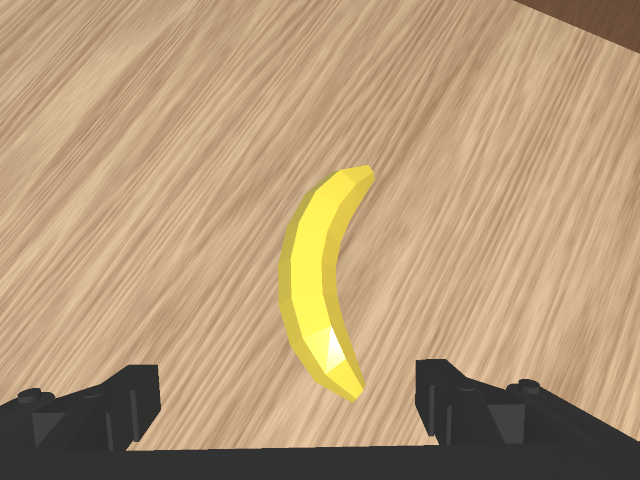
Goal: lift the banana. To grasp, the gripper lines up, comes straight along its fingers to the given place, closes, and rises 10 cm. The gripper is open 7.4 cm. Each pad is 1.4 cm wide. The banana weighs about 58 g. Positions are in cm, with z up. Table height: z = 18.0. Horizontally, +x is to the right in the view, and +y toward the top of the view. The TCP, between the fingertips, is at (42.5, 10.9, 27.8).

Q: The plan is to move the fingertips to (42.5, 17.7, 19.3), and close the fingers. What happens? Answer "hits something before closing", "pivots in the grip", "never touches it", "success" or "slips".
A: success

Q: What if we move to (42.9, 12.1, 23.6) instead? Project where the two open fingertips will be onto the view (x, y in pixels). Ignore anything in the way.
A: (211, 351) and (399, 348)

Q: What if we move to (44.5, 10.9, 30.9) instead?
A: (198, 392) and (538, 386)

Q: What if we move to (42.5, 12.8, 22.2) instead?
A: (212, 337) and (384, 334)

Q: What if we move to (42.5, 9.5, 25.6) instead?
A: (178, 431) and (404, 427)

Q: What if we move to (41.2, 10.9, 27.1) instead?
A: (125, 386) and (366, 381)

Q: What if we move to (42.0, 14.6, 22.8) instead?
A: (199, 292) and (372, 289)

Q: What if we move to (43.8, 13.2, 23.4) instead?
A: (237, 325) and (419, 321)

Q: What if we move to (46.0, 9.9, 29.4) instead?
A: (272, 433) and (572, 428)
